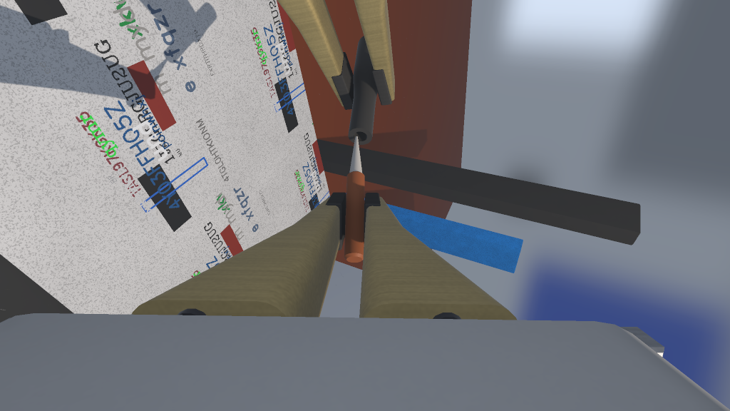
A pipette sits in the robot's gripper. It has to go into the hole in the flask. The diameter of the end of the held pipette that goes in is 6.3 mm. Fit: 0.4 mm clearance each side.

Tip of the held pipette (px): [356, 137]
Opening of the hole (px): [360, 136]
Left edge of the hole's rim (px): [353, 135]
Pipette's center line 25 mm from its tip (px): [355, 176]
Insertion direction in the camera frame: [0.07, -0.84, 0.54]
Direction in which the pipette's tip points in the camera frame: [-0.01, -0.84, 0.54]
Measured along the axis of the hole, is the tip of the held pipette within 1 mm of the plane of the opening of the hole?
Yes
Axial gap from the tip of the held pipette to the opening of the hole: 0.2 mm
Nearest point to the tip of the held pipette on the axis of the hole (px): [360, 136]
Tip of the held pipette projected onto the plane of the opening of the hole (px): [356, 136]
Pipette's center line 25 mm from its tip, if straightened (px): [351, 176]
